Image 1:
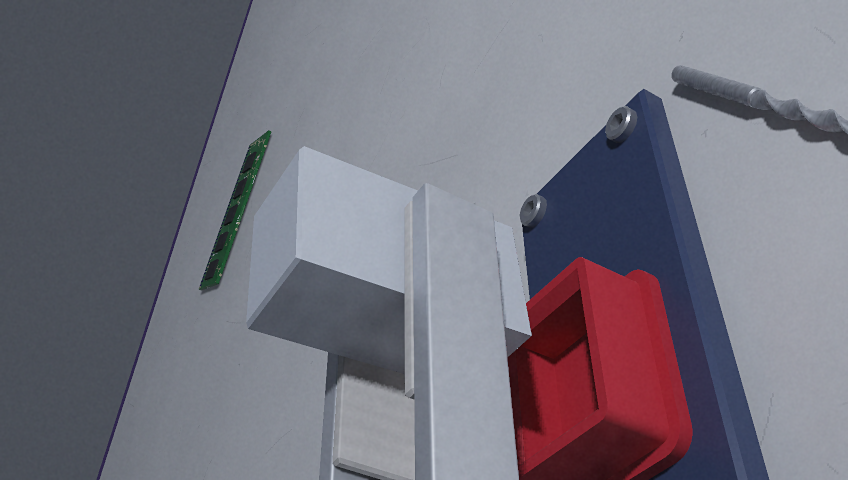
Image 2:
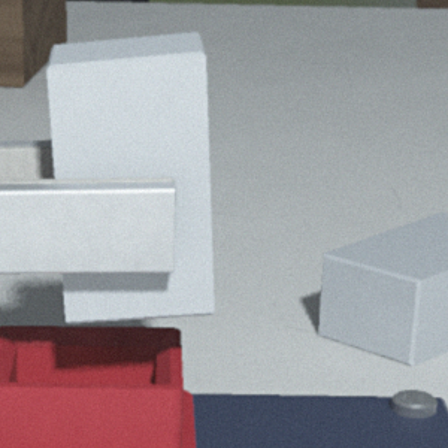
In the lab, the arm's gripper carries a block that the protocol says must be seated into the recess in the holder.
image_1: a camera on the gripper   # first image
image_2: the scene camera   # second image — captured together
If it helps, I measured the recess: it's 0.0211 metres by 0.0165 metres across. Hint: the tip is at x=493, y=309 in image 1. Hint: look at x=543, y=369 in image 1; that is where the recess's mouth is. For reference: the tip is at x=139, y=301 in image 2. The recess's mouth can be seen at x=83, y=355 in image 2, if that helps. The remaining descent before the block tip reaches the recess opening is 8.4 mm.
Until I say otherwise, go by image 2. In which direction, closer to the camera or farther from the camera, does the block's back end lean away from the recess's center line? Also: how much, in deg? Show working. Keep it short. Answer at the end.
If it were straight, the block would be seen about 70° from end-on
It's seen about 70° from end-on
Its back end leans 70 - 70 = 0°
So: 0 degrees
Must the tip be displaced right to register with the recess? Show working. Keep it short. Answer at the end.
Tip at x=139, y=301, recess at x=83, y=355
Gap along the axis ≈ 8.4 mm
Pushed straight in, it lands at x=138, y=355
Its miss has a component of 54.3 px right
Scale that way ≈ 6.93 px/mm
Offset = 54.3 / 6.93 = 7.8 mm
So: no
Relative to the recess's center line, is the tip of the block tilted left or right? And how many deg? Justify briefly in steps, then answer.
Tip at x=139, y=301
30 mm back along its center line: x=127, y=92
If it were straight, that would be at x=142, y=91
The difference has a component of 14.7 px left
At about 7.51 px/mm, that's 14.7 / 7.51 = 2.0 mm
Its back end leans asin(2.0 / 30) = 4° that way, so its tip points right
So: right, 4 degrees
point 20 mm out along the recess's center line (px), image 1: x=428, y=324
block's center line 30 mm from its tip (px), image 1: x=312, y=248
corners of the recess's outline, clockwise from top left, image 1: x=505, y=340, x=570, y=283, x=588, y=404, x=514, y=457
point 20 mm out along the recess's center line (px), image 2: x=83, y=223
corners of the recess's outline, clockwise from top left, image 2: x=16, y=334, x=157, y=335, x=157, y=378, x=6, y=376
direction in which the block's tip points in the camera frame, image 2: [0.11, 0.91, 0.39]
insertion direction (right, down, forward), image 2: [0.05, 0.91, 0.41]
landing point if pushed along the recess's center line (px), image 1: x=537, y=327
